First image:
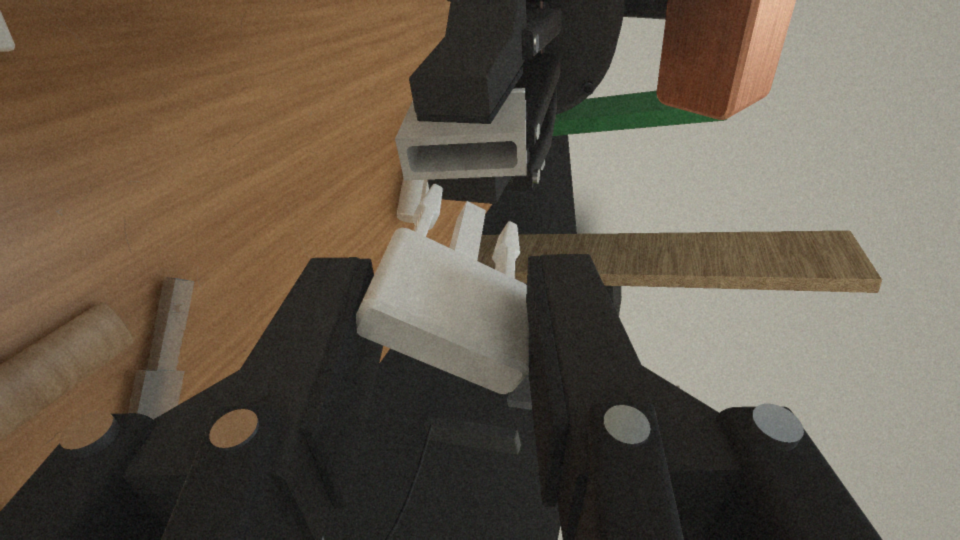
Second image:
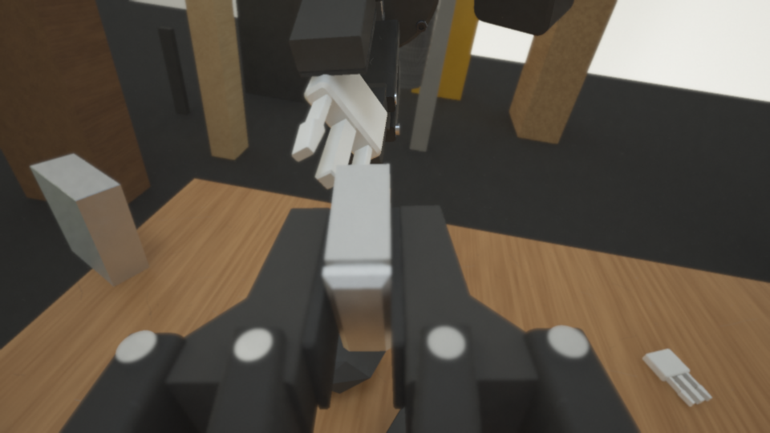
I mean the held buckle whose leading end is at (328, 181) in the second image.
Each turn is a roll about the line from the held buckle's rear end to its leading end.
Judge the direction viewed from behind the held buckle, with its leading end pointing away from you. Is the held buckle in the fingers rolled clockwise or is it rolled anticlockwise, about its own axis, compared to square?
clockwise
